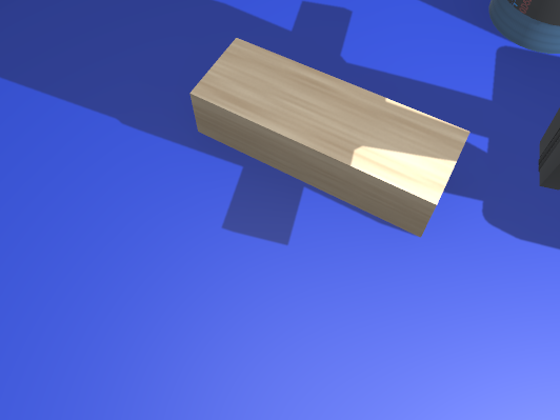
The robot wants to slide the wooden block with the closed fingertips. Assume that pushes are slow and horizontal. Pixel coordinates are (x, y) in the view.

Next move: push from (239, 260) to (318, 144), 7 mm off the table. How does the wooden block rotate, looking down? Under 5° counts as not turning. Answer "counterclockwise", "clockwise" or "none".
none
